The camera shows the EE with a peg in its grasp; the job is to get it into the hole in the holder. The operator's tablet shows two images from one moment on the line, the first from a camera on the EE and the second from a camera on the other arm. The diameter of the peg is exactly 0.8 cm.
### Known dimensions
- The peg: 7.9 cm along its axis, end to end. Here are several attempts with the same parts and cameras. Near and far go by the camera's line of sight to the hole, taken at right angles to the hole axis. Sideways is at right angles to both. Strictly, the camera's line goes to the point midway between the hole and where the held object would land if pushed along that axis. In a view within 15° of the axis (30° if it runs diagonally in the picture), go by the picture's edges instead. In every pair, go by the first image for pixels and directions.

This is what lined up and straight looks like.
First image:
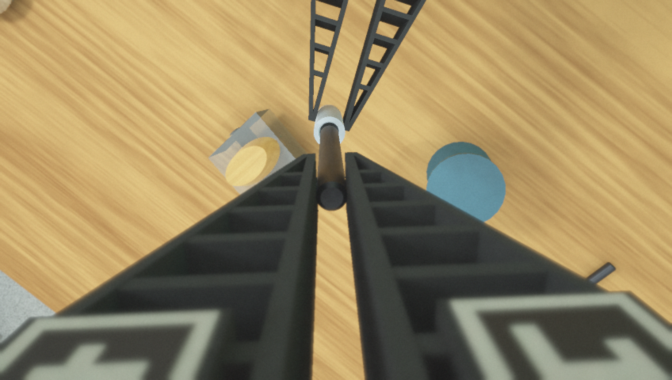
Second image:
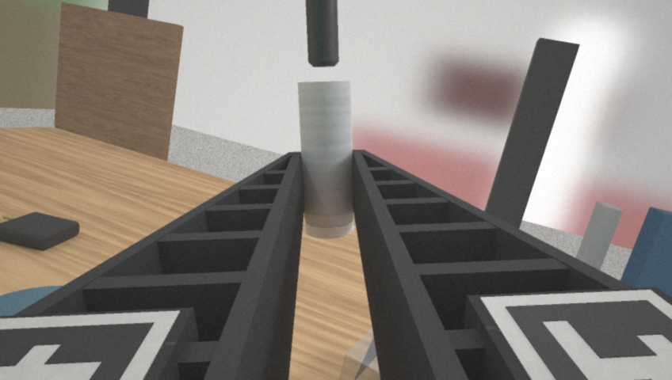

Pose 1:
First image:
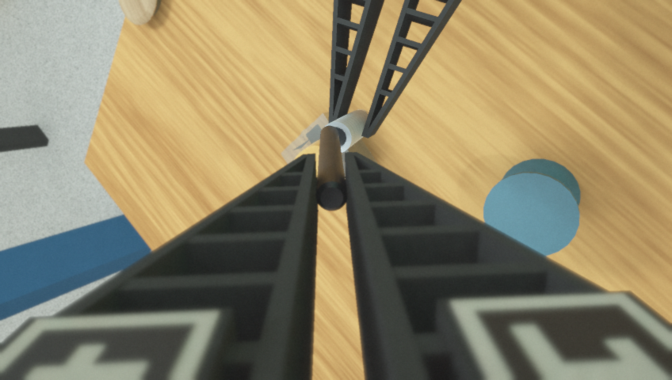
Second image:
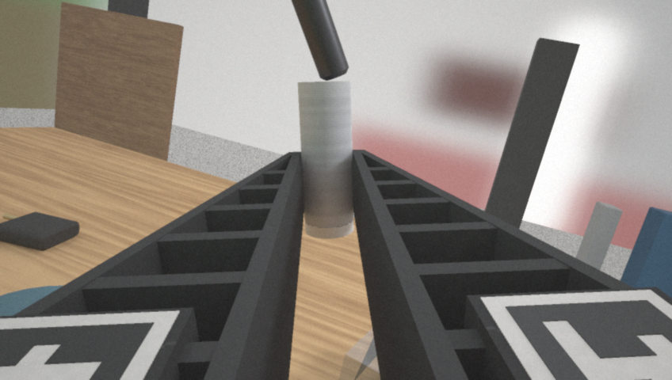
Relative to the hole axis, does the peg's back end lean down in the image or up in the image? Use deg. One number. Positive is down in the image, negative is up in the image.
11
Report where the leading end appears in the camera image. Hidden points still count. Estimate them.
(329, 134)
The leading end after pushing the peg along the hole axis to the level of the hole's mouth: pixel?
(330, 133)
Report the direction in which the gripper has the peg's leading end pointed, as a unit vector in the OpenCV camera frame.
[-0.04, -0.32, 0.95]
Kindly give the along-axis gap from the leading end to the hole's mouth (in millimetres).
1.1

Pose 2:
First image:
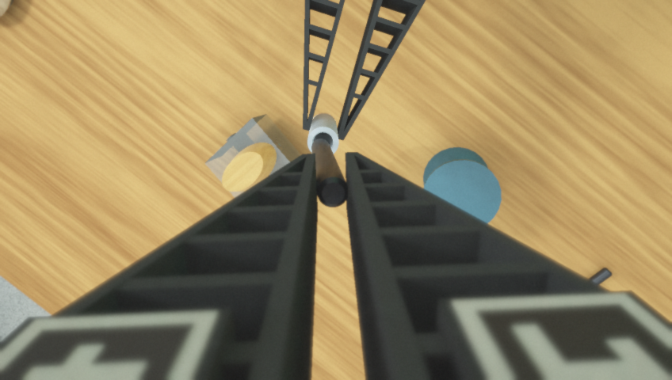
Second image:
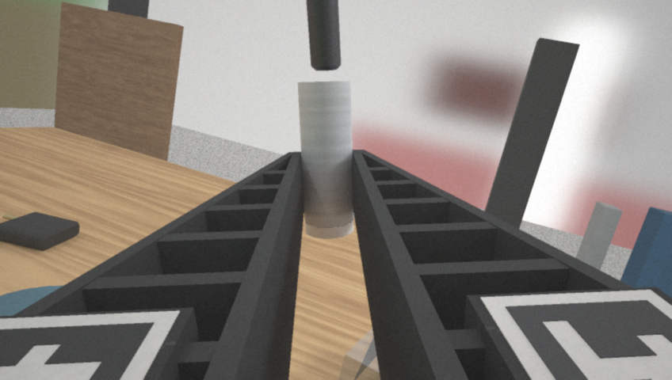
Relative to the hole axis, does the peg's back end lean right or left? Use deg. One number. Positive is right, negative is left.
3
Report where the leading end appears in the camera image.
(320, 147)
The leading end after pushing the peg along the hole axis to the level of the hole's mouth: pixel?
(320, 145)
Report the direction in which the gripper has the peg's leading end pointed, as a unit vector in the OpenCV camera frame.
[-0.09, -0.24, 0.97]
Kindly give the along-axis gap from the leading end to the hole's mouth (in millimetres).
3.0

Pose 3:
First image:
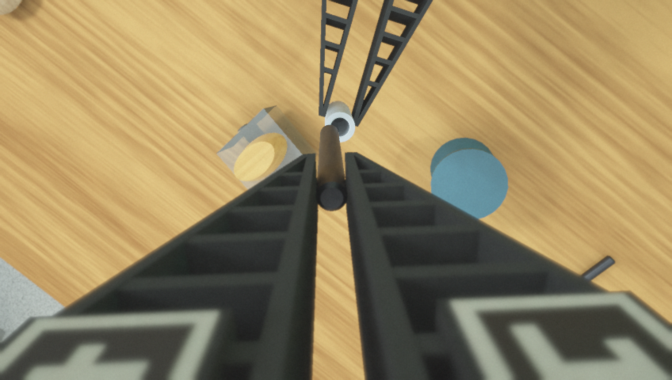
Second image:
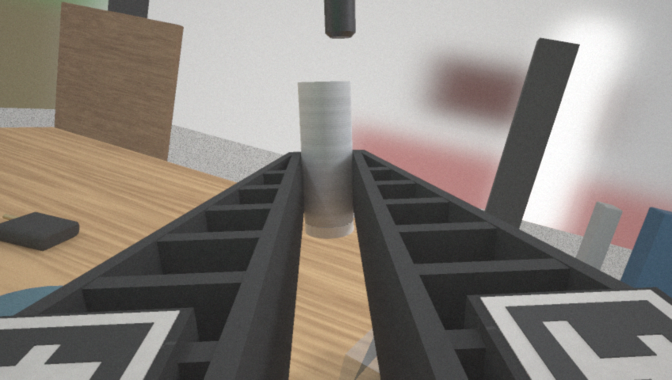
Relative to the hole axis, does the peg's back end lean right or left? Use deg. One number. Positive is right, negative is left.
0
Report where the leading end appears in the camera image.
(329, 133)
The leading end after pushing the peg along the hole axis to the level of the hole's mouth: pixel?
(329, 128)
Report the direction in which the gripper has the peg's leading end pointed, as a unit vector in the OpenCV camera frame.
[-0.04, -0.33, 0.94]
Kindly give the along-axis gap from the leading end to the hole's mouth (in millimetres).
11.0

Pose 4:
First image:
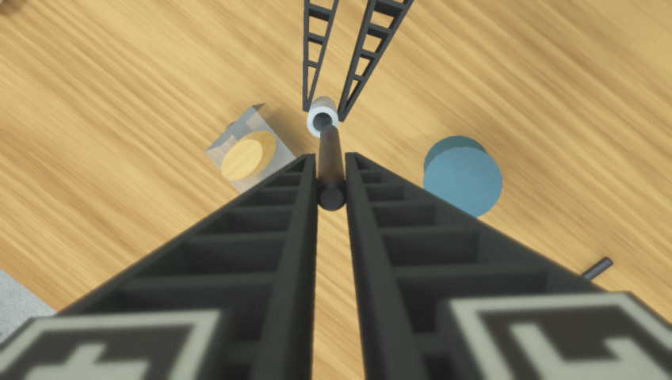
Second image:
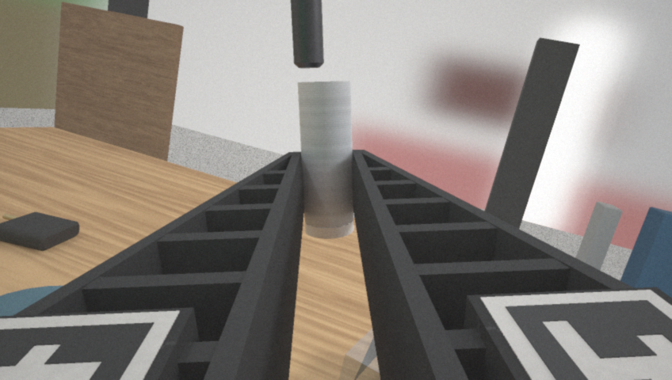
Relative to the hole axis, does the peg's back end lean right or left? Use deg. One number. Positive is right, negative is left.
0
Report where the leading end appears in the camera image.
(329, 133)
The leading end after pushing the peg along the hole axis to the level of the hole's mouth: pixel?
(329, 131)
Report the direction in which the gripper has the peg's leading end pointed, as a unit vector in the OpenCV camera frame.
[-0.04, -0.33, 0.94]
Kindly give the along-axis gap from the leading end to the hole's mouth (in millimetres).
3.7
